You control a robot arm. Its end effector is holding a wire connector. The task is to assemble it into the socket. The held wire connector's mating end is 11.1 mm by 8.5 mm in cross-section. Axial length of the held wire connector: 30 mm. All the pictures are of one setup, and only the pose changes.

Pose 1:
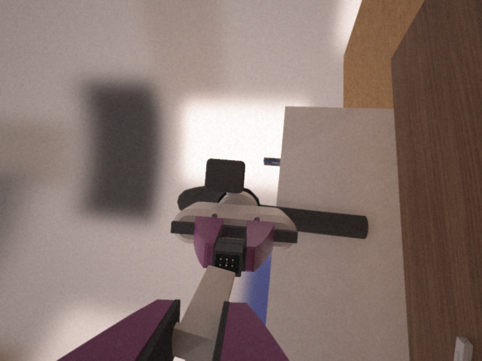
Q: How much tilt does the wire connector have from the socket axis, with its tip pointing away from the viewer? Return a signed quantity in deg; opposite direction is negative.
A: -13
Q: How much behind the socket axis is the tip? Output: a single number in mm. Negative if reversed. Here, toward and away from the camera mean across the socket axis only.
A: -3.6
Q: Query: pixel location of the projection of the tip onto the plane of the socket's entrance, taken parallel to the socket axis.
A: x=225, y=255
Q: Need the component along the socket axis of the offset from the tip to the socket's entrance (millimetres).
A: 24.1 mm

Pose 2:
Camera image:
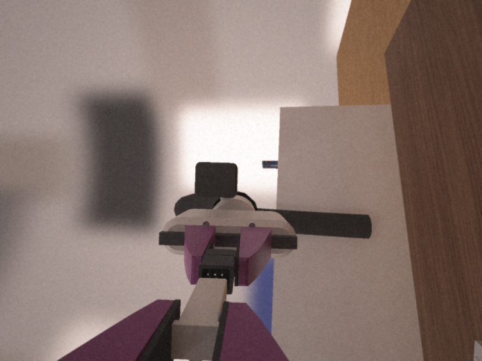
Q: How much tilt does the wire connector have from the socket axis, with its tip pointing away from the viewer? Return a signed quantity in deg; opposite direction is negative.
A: 0
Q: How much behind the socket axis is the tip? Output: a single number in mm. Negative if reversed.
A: 0.0
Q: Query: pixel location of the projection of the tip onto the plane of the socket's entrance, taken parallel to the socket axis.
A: x=215, y=279
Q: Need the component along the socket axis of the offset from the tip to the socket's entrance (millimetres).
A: 8.2 mm

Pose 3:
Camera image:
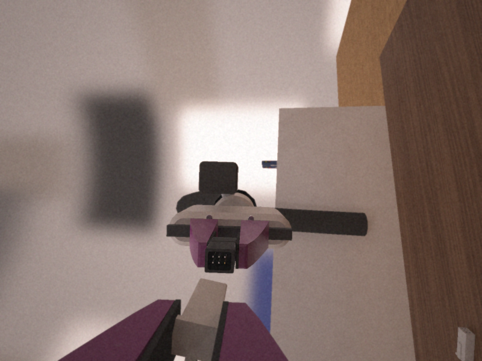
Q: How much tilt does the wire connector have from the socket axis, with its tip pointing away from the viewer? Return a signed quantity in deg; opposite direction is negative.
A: 3
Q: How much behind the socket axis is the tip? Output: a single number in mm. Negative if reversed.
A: 2.7
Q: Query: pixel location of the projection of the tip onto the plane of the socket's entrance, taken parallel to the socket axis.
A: x=219, y=266
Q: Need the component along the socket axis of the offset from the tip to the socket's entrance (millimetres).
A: 25.6 mm

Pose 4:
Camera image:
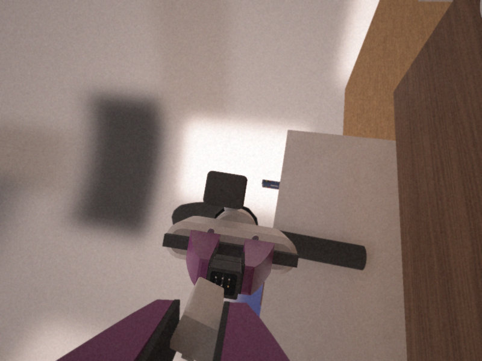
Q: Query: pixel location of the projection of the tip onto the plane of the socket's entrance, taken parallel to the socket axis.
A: x=211, y=281
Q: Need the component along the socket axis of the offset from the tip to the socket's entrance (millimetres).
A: 11.4 mm

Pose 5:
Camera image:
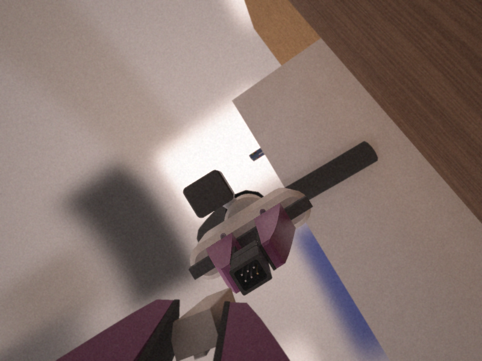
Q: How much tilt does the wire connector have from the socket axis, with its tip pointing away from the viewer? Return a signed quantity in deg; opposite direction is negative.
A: 13
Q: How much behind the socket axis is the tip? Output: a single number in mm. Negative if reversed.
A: 8.6
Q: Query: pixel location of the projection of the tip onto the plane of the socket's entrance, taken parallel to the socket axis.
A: x=223, y=292
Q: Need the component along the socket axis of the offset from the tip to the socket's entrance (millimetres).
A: 8.3 mm
